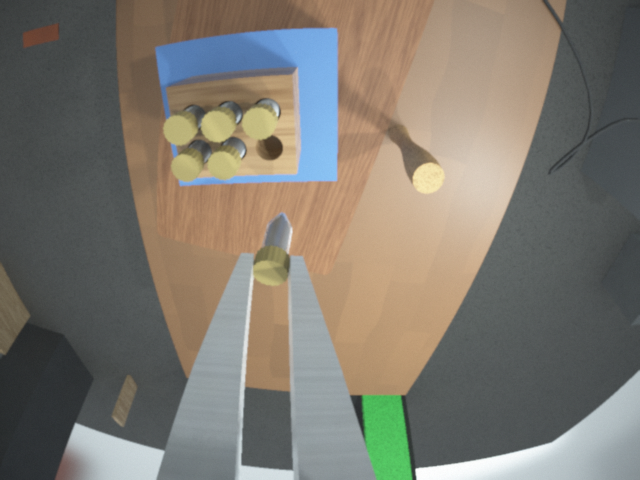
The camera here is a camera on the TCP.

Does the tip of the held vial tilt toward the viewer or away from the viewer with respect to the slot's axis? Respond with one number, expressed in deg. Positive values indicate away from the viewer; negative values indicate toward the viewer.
-6
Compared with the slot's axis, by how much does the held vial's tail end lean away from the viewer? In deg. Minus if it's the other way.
6
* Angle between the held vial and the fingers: 8°
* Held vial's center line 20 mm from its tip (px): [277, 237]
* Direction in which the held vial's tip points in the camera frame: [0.06, -0.65, 0.76]
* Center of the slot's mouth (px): [269, 147]
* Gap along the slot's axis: 26.3 mm
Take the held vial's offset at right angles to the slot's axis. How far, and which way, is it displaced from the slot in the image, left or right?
18.2 mm right
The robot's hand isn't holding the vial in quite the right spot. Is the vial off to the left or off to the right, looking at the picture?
It's off to the right.
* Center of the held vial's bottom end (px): [282, 214]
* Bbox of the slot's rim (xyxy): [255, 134, 283, 160]
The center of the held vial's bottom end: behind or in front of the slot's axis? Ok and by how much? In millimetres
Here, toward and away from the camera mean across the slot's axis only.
Behind, 26.9 mm
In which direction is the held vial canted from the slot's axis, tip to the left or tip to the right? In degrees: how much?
0°
